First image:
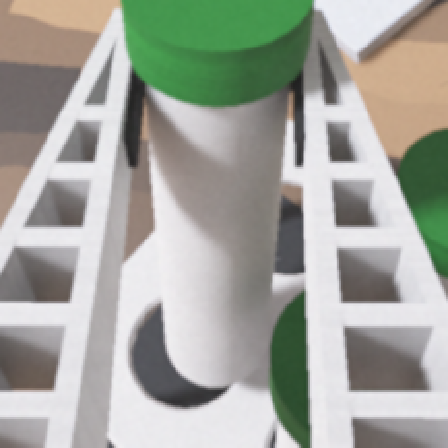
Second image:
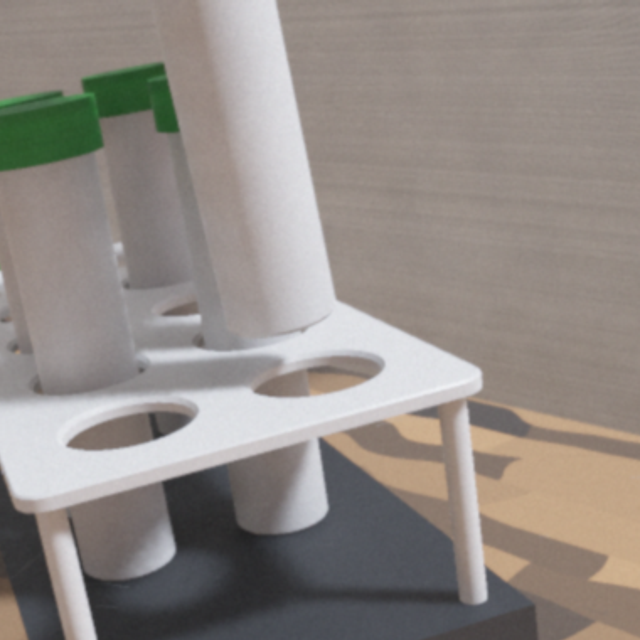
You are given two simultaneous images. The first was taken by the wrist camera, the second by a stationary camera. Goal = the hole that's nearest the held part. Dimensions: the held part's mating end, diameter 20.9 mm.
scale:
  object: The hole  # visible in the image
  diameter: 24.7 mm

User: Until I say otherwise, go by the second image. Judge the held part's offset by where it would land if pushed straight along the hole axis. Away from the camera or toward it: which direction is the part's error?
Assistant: Away from the camera.
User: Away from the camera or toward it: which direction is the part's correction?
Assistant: Toward the camera.
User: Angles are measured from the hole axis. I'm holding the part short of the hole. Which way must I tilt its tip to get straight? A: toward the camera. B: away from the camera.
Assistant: A
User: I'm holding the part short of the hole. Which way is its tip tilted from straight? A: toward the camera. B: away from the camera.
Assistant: B
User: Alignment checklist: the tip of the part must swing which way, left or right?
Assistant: left
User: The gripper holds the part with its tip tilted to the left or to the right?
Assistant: The tip is tilted to the right.
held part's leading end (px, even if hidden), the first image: (217,337)
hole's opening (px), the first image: (188,346)
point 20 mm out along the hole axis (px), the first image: (183,308)
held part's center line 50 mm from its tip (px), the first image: (217,201)
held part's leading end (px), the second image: (282,319)
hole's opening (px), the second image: (314,372)
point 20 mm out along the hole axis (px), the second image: (299,269)
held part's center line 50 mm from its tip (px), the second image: (223,53)
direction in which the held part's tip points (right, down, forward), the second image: [0.24, 0.91, 0.34]
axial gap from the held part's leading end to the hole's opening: 9.8 mm
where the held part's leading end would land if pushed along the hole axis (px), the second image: (289,368)
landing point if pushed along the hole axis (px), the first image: (218,355)
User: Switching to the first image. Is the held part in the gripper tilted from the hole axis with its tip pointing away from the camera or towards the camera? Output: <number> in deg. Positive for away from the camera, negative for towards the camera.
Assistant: -3.2
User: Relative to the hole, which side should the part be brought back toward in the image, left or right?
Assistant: Left
